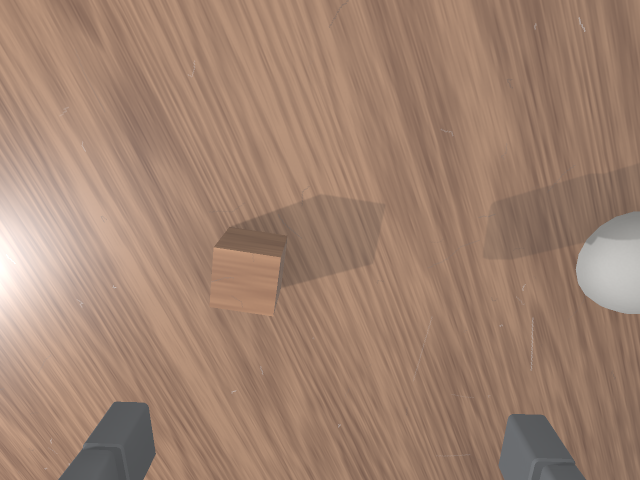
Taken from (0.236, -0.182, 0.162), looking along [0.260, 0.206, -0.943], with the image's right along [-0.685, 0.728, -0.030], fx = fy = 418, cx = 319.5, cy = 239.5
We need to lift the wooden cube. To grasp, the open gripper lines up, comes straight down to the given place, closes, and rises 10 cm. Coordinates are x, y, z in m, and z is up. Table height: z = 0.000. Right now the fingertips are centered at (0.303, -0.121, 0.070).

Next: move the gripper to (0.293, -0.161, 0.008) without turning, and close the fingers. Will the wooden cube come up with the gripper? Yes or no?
Yes

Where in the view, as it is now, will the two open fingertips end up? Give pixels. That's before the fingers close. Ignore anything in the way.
(147, 240) and (395, 245)

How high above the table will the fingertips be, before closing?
0.008 m

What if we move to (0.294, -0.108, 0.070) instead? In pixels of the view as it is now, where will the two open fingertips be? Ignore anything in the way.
(207, 436) and (557, 447)

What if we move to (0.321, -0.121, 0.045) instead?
(151, 404) and (432, 413)
